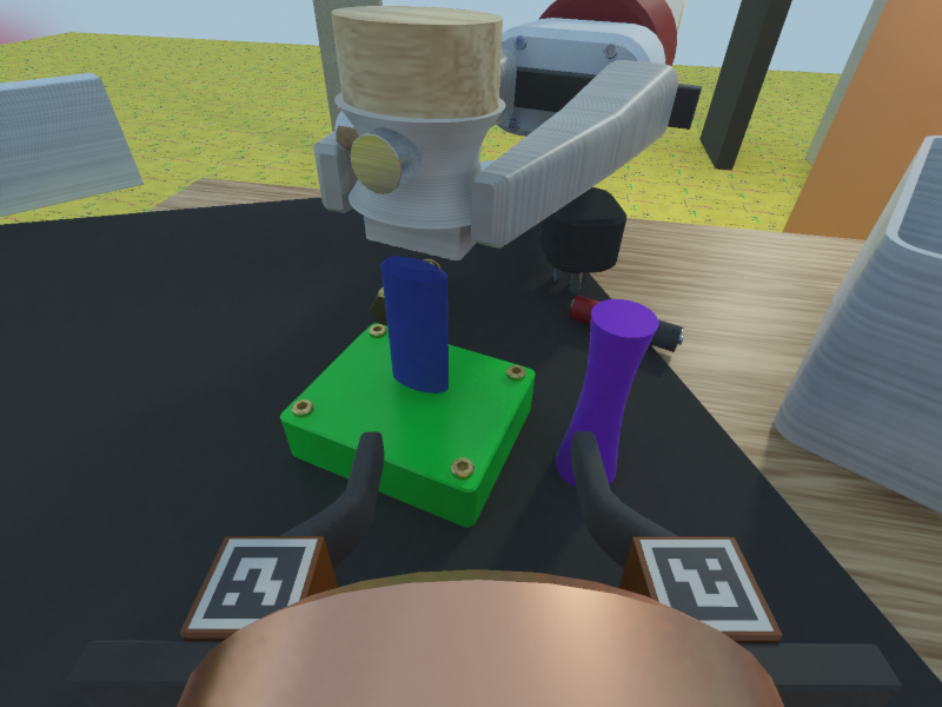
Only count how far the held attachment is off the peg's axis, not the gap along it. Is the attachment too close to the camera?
Yes.

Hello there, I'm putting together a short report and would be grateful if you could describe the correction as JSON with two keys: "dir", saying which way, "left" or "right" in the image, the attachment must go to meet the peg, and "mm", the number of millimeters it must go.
{"dir": "left", "mm": 3}

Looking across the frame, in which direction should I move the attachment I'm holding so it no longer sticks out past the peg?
To the left.

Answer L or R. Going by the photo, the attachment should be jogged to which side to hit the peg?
L
